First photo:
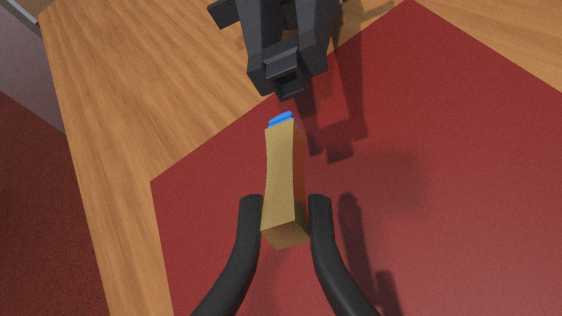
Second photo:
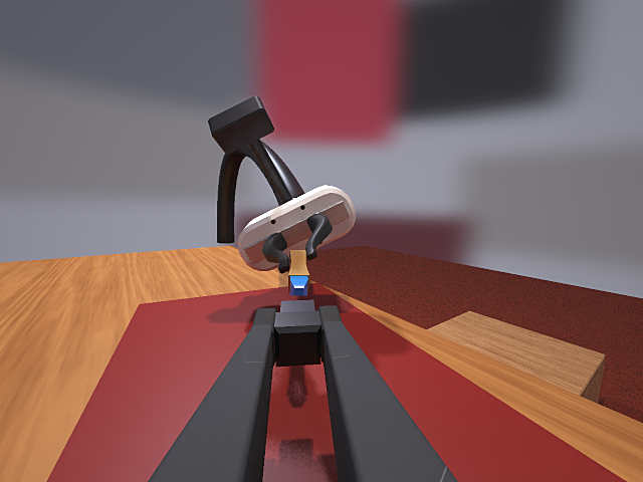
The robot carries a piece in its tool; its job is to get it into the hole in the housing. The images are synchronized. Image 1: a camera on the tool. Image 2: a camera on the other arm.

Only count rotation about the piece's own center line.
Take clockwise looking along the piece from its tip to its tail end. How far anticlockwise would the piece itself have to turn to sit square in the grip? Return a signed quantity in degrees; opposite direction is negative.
28
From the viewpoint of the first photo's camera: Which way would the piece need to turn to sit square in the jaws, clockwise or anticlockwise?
Clockwise
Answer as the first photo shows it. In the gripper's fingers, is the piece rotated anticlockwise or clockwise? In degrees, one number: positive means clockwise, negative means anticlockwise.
-28
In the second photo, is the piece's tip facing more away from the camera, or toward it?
Toward
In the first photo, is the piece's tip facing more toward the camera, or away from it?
Away
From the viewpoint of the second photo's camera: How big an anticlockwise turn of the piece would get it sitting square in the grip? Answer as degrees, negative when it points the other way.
28
